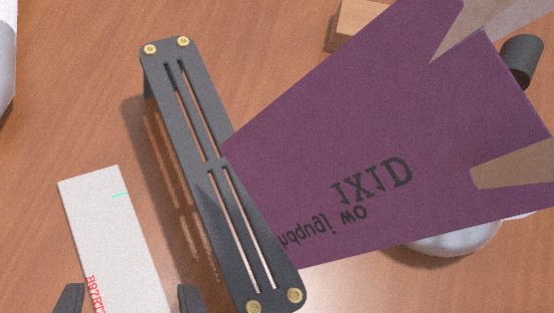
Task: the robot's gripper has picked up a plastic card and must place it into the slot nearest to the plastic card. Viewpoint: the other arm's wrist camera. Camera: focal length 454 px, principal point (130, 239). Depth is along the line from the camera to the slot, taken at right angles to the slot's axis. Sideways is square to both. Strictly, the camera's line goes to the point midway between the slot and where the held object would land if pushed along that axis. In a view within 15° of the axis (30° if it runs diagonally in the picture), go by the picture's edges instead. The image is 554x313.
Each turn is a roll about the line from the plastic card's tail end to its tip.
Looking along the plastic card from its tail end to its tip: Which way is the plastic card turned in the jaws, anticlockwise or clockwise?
Anticlockwise
